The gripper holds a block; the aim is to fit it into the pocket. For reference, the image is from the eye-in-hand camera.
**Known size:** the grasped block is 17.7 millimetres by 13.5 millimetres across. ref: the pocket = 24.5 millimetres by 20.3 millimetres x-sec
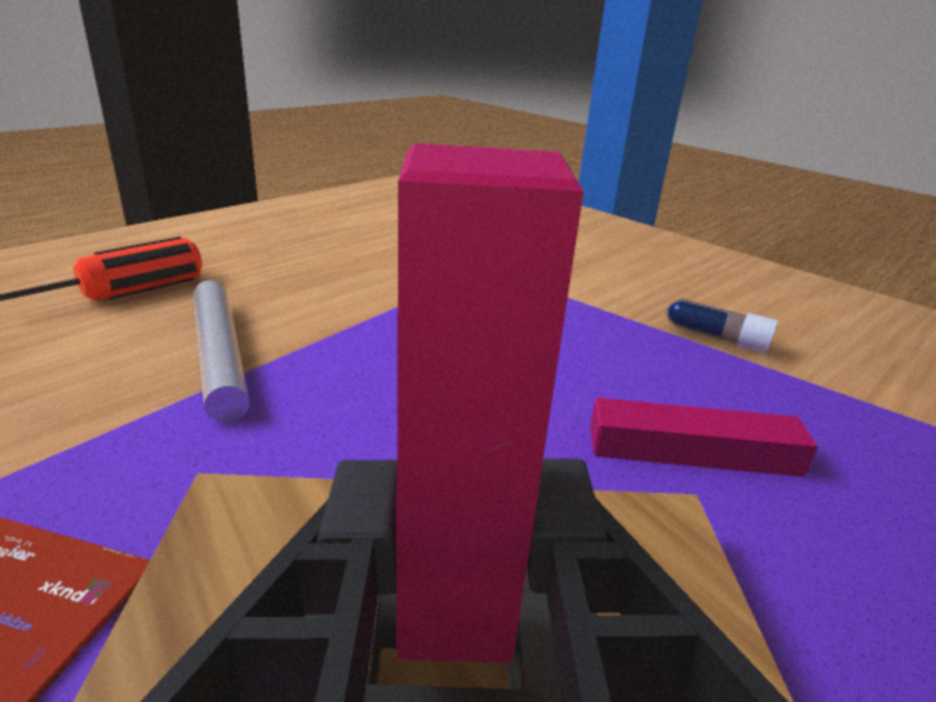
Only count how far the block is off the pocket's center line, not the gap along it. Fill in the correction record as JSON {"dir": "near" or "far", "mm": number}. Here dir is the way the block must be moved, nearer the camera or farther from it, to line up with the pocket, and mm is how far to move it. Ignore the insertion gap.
{"dir": "far", "mm": 2.8}

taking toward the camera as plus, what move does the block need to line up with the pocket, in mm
-2.8 mm

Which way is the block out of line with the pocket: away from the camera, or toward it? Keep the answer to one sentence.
It is out of line toward the camera.

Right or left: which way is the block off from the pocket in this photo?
It's off to the right.

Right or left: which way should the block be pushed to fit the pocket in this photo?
It should be pushed to the left.

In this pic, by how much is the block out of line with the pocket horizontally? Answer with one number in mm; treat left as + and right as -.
-1.0 mm
